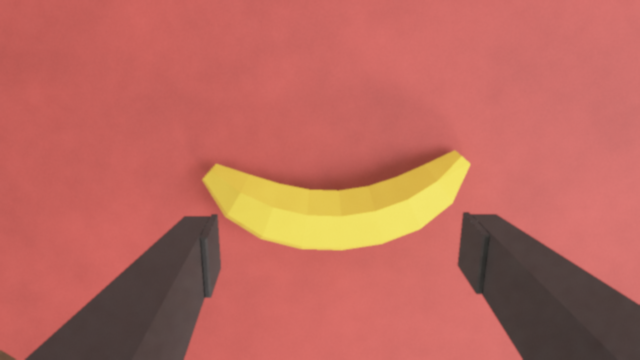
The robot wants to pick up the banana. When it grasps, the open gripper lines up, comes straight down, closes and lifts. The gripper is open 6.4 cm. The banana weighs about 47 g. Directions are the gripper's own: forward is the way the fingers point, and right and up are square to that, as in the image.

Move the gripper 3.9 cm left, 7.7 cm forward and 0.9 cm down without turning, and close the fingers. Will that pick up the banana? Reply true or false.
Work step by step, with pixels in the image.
Open fingertips: (157, 183) and (310, 182)
Their height above the table: 1.8 cm
Way in: clear.
The fingers overlap it by 0.4 cm from their tips.
They only catch its edge, so the first finger pushes it aside.
Answer: false

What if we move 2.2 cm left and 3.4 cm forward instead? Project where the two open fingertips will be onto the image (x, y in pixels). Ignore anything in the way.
(170, 197) and (363, 196)

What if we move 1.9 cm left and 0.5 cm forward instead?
(153, 233) and (386, 231)

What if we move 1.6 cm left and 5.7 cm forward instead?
(201, 177) and (370, 176)

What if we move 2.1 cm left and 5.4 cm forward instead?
(186, 180) and (359, 179)

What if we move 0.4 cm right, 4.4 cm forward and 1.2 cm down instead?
(252, 219) and (428, 218)

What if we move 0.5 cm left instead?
(200, 241) and (441, 239)

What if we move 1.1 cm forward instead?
(225, 225) and (448, 223)
